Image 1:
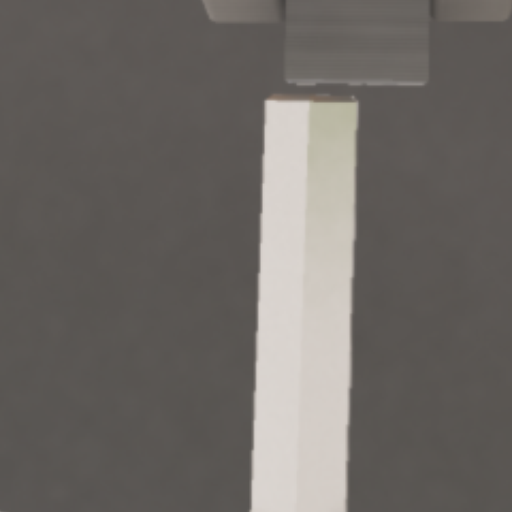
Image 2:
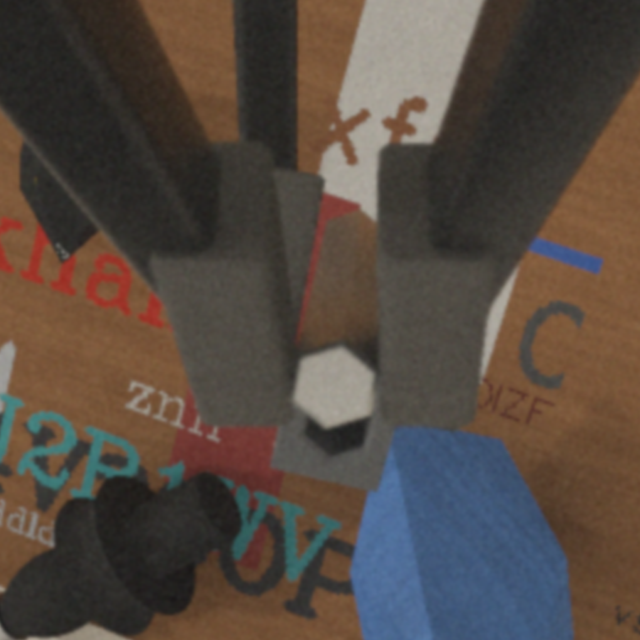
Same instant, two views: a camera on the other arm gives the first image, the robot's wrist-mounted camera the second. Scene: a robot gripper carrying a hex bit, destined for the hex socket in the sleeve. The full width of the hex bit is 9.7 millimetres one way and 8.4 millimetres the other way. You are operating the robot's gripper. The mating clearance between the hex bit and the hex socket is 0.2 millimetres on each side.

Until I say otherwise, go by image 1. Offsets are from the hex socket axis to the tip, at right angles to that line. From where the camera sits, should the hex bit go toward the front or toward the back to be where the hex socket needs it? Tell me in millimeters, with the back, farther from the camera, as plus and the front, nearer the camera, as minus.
+27.0 mm
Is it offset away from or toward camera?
Toward
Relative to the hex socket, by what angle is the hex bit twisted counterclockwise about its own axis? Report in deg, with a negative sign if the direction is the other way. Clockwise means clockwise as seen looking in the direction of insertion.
+3
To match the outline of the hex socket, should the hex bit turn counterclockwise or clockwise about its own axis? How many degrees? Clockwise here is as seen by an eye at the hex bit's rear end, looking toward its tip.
3 deg clockwise
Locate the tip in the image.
(313, 95)
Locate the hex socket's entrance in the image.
(356, 84)
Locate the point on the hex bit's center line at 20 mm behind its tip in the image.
(306, 311)
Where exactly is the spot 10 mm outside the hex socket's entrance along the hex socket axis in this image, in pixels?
(354, 170)
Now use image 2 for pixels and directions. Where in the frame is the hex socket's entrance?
(337, 427)
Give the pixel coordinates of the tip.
(354, 242)
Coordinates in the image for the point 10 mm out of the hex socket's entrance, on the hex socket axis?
(334, 456)
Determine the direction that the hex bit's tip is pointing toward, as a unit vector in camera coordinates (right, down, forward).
[0.01, -0.35, 0.94]
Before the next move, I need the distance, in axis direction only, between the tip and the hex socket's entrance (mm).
1.3
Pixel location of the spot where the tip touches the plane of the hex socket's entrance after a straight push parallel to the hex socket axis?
(354, 240)
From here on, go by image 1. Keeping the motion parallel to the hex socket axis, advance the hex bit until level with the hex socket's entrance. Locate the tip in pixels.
(313, 81)
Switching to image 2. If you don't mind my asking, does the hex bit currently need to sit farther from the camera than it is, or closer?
farther
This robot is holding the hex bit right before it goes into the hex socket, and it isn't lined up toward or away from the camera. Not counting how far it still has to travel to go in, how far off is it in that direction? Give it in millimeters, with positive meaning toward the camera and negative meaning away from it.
+27.3 mm
